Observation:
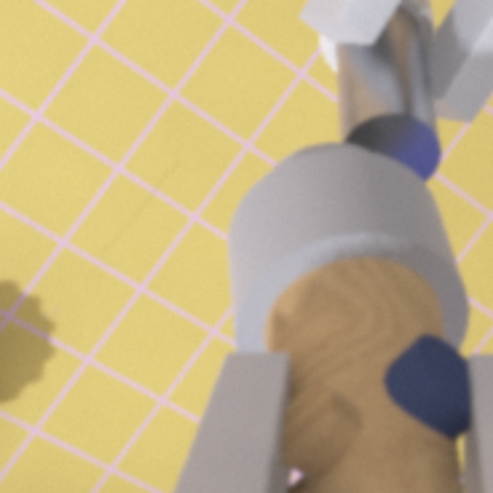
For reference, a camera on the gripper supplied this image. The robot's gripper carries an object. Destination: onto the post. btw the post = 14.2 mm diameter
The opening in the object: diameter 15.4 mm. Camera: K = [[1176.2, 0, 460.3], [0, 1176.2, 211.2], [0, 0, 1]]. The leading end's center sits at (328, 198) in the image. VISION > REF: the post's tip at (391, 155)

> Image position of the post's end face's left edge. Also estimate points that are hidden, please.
(340, 158)
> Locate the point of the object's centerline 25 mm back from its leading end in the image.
(352, 316)
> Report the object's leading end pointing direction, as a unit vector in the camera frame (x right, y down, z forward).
[-0.20, -0.57, 0.79]
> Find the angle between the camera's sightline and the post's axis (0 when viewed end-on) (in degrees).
35
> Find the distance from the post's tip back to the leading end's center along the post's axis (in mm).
7
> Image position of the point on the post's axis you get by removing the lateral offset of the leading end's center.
(394, 186)
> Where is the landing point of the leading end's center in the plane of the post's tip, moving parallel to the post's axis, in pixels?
(327, 167)
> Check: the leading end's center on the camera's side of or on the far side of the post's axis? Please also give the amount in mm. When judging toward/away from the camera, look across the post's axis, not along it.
1 mm to the far side
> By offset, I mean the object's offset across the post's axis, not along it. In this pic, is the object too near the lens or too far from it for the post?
Too far
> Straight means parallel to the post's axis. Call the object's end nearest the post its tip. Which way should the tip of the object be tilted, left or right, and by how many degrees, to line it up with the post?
Right, 6 degrees
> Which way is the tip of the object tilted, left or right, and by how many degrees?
Left, 6 degrees
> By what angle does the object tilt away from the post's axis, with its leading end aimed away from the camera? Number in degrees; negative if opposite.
2
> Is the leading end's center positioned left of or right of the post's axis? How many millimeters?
9 mm left
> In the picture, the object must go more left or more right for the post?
More right
